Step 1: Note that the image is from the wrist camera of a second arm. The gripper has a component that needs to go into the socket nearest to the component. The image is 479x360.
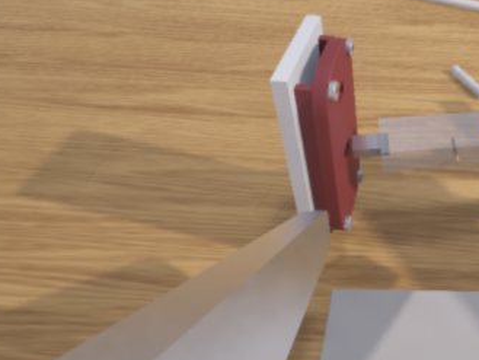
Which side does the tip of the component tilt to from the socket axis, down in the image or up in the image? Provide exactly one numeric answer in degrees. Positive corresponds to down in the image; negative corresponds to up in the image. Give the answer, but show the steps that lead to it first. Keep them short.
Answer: Tip at (352, 146)
30 mm back along its center line: (434, 141)
If it were straight, that would be at (435, 152)
The difference has a component of 11.8 px up in the image
At about 2.74 px/mm, that's 11.8 / 2.74 = 4.3 mm
Its back end leans asin(4.3 / 30) = 8° that way, so its tip points down in the image
Final answer: +8
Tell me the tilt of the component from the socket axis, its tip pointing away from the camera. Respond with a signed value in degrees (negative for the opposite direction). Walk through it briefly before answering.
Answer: If it were straight, the component would be seen about 79° from end-on
It's seen about 88° from end-on
Its back end leans 88 - 79 = 9° farther from the camera, so its tip points closer to the camera
Final answer: -9
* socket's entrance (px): (347, 149)
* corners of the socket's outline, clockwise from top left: (348, 137), (349, 147), (345, 162), (344, 152)
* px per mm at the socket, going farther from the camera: 0.5
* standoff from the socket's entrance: 1.7 mm
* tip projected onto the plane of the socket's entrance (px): (347, 146)
